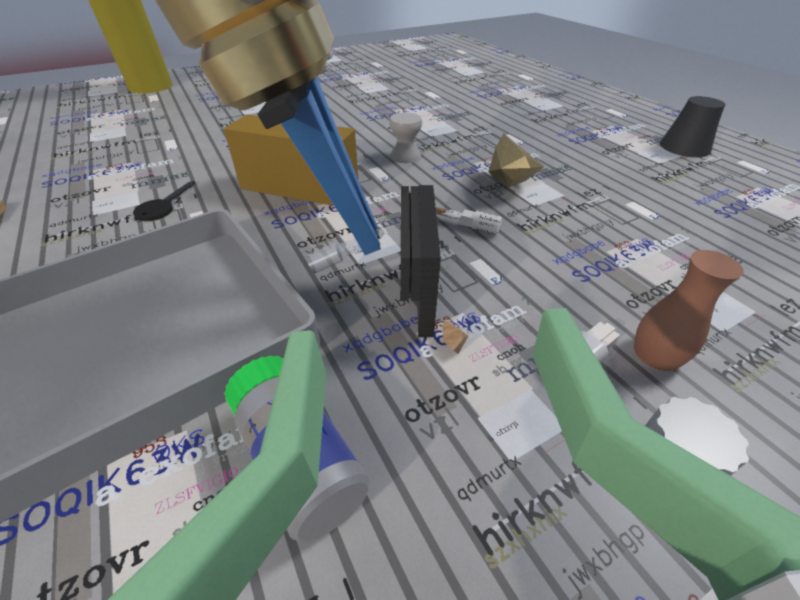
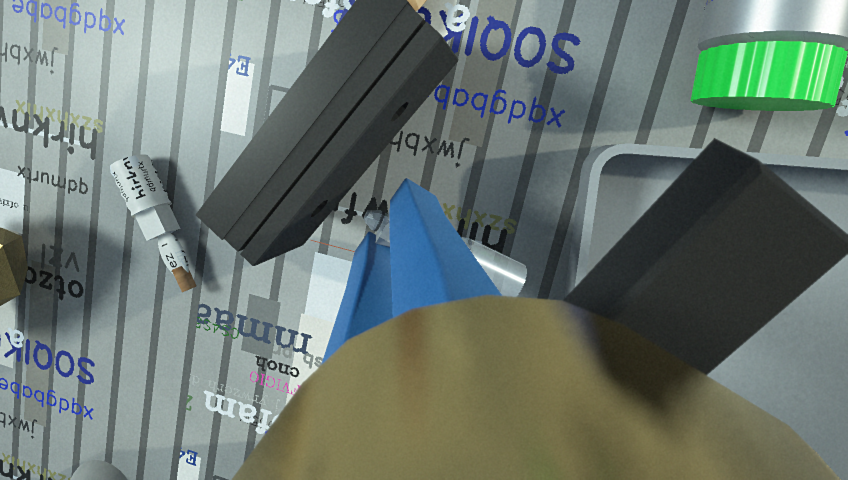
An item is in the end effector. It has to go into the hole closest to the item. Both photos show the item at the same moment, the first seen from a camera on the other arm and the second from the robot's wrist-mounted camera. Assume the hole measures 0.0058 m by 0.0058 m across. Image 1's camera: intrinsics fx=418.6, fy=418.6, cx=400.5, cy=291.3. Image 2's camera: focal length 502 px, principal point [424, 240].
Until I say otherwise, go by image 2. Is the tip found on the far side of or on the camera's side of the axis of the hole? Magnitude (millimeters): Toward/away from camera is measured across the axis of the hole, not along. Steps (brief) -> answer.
Image 2: tip at [365, 215], hole at [319, 208]
Image 1: tip at [383, 231], hole at [400, 221]
Let g be the gap along the axis, d the offset away from image 2's camera, and s the offset downward in image 2
s ≈ -6.7 mm
In image 2 it looks 9.4 mm out along the axis: 0.98 g + 0.21 d + 0.01 s = 9.4
In image 1 it looks 5.7 mm across the axis (down is positive): 0.61 d - 0.79 s = 5.7
Solving: g = 9.5 mm, d = 0.7 mm
=> Far side, 0.7 mm
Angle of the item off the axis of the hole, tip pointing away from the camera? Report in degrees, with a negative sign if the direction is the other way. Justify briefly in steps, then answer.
If it were straight, the item would be seen about 82° from end-on
It's seen about 98° from end-on
Its rear end leans 98 - 82 = 16° away from the camera, so its tip points towards the camera
=> -16
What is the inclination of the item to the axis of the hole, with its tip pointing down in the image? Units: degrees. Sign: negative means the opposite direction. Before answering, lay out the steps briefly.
Tip at [365, 215]
30 mm back along its center line: [466, 261]
If it were straight, that would be at [451, 295]
The difference has a component of 36.7 px up in the image
At about 3.81 px/mm, that's 36.7 / 3.81 = 9.6 mm
Its rear end leans asin(9.6 / 30) = 19° that way, so its tip points down in the image
=> 19
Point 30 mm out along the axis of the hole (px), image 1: [348, 221]
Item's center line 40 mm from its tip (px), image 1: [319, 260]
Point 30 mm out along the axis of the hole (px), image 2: [405, 289]
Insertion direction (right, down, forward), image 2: [-0.73, -0.68, 0.02]
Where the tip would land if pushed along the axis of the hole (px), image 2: [338, 189]
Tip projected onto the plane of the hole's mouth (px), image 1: [400, 231]
